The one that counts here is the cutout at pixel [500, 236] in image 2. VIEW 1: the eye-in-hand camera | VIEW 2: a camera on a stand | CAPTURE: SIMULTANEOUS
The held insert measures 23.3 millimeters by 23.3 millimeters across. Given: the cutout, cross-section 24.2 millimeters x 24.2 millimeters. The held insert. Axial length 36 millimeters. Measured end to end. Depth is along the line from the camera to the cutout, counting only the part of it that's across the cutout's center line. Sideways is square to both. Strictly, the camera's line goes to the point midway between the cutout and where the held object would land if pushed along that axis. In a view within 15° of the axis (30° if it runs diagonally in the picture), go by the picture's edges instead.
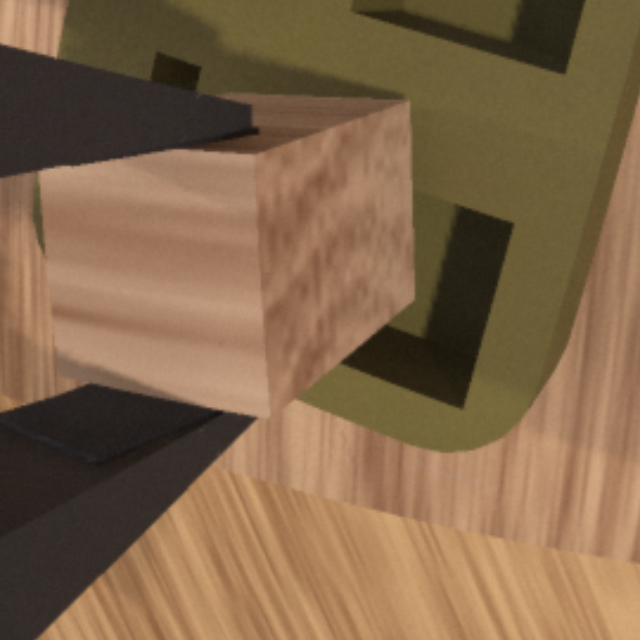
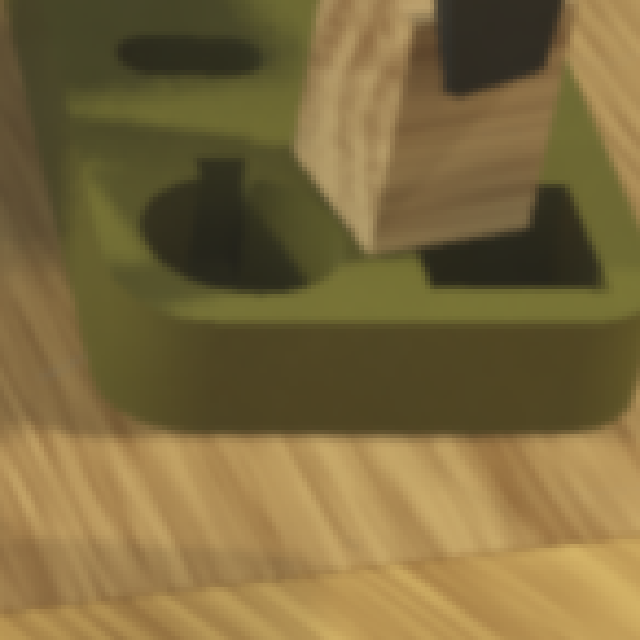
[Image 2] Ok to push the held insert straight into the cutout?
Not yet. Tilt the held insert's rear end 2° away from the camera, pivoting on its tip. Twist it 15° clockwise, as seen from its rear end. Shift the held insert 13 mm right and 4 mm towards the camera. Then guide it straight in.

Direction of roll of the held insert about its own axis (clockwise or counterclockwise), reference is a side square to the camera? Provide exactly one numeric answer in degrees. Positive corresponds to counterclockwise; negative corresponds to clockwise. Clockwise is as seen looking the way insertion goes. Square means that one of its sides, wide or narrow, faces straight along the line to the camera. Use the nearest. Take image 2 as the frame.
33
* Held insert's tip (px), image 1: [319, 195]
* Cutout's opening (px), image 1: [392, 286]
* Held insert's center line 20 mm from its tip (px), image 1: [235, 234]
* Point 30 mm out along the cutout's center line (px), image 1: [277, 362]
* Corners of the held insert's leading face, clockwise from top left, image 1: [230, 92], [410, 100], [415, 299], [239, 279]
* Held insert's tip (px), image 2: [409, 188]
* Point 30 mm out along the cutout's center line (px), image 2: [539, 42]
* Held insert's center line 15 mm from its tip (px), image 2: [427, 96]
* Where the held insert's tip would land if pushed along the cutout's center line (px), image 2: [407, 200]
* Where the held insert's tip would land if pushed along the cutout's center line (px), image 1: [325, 192]

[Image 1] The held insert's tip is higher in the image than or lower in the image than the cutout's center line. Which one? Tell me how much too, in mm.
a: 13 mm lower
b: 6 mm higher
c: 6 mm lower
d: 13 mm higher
d

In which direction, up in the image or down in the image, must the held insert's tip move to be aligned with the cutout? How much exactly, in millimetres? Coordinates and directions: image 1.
13 mm down
